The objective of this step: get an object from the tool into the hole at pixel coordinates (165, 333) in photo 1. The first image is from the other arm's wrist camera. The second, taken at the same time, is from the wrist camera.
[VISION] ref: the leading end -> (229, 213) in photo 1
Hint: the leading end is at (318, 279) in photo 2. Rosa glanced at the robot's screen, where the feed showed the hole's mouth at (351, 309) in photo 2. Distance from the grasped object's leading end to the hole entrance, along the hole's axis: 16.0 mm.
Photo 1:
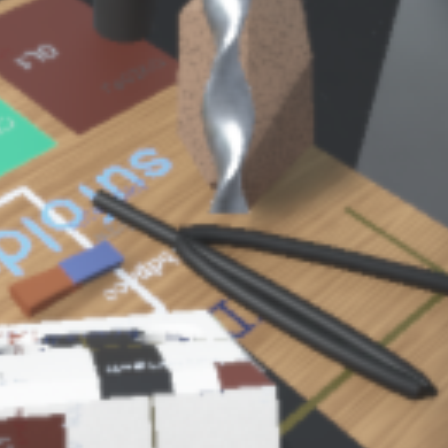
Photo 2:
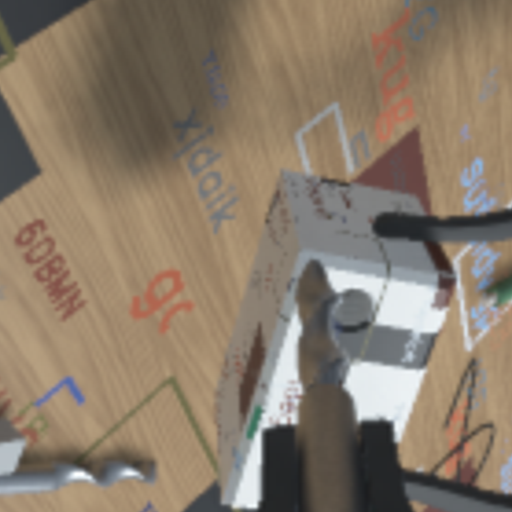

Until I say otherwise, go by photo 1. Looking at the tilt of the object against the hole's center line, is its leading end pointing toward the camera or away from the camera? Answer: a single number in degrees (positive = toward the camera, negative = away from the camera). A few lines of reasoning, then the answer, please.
If it were straight, the object would be seen about 82° from end-on
It's seen about 90° from end-on
Its tail end leans 90 - 82 = 8° away from the camera, so its leading end points toward the camera
Answer: 8
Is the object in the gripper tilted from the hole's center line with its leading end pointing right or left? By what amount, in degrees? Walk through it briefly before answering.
Leading end at (229, 213)
30 mm back along its center line: (227, 42)
If it were straight, that would be at (217, 40)
The difference has a component of 10.2 px right
At about 5.86 px/mm, that's 10.2 / 5.86 = 1.7 mm
Its tail end leans asin(1.7 / 30) = 3° that way, so its leading end points left
Answer: left, 3°
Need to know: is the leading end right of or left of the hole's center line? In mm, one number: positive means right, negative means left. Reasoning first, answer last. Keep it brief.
Leading end at (229, 213), hole at (165, 333)
Gap along the axis ≈ 16.0 mm
Pushed straight in, it lands at (235, 305)
Its miss has a component of 72.1 px right
Scale that way ≈ 6.12 px/mm
Offset = 72.1 / 6.12 = 11.8 mm
Answer: 11.8
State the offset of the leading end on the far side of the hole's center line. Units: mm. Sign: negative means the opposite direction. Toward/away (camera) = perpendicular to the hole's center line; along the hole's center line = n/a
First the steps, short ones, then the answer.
Photo 1: leading end at (229, 213), hole at (165, 333)
Photo 2: leading end at (318, 279), hole at (351, 309)
Let g be the gap along the axis, d the offset away from photo 1's camera, and s the offset to the right in photo 1
s ≈ 11.8 mm
In photo 1 it looks 19.6 mm out along the axis: 0.97 g + 0.26 d - 0.01 s = 19.6
In photo 2 it looks -4.6 mm across the axis (right is positive): -0.75 d + 0.66 s = -4.6
Solving: g = 15.9 mm, d = 16.5 mm
Answer: 16.5
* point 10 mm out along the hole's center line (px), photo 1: (160, 270)
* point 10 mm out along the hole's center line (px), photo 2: (359, 335)
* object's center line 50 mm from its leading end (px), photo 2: (326, 415)
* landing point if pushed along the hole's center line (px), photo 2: (308, 240)
